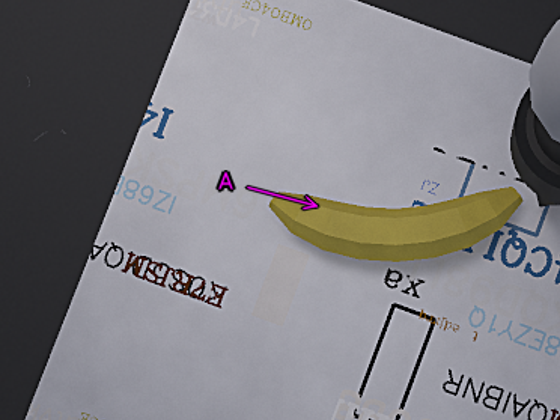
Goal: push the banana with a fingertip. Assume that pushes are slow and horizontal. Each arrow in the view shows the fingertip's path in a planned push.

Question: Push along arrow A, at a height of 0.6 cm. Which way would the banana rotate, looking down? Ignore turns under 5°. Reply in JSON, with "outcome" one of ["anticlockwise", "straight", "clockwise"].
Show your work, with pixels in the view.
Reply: The push goes from (247, 187) to (316, 205).
In the view, it goes mostly right.
The center of mass is at (396, 225).
The push's line passes through the center of mass.
Pushing right, through the center of mass, slides it with almost no turn.
Answer: {"outcome": "straight"}
